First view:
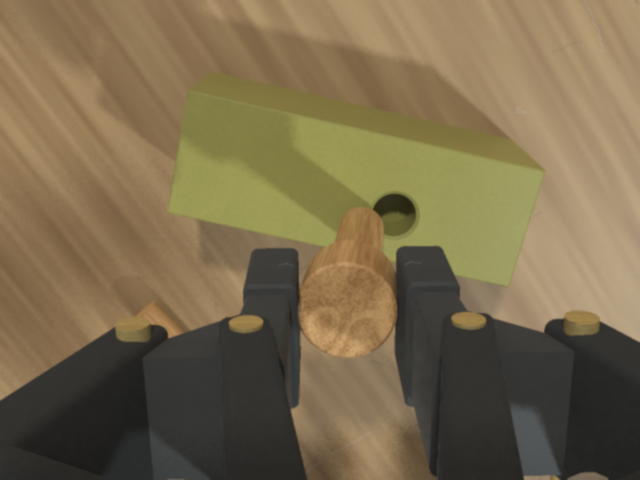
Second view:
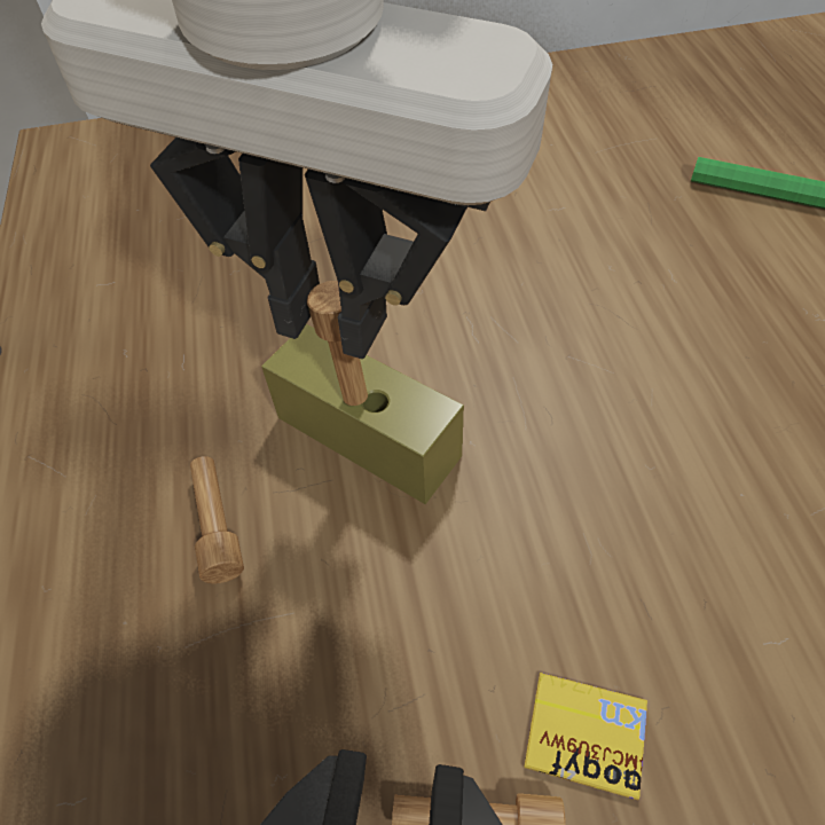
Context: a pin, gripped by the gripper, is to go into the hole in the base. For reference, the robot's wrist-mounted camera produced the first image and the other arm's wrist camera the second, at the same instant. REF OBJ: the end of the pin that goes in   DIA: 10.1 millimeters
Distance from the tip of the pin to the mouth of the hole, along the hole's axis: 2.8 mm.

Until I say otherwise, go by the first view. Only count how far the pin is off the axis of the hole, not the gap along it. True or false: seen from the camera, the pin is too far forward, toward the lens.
False
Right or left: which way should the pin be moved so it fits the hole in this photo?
right
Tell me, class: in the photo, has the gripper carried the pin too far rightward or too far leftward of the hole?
It has carried it too far leftward.
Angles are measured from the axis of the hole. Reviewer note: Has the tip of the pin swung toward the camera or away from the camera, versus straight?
The tip has swung 2.4° away from the camera.
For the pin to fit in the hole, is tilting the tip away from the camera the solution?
No
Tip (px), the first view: (361, 228)
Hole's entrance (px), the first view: (394, 215)
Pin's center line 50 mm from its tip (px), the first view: (347, 305)
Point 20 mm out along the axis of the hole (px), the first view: (400, 242)
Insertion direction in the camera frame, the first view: [0.02, -0.30, 0.95]
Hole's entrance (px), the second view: (375, 401)
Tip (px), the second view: (355, 395)
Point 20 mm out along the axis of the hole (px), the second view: (371, 369)
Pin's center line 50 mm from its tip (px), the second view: (332, 302)
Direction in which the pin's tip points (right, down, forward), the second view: [0.10, 0.63, 0.77]
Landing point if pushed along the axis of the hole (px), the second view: (356, 400)
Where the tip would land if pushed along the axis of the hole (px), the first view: (361, 224)
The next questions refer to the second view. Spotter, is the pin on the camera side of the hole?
No
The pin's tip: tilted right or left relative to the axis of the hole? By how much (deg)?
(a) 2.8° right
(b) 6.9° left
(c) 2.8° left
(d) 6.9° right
a
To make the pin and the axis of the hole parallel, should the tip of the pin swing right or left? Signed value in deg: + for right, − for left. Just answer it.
-2.8
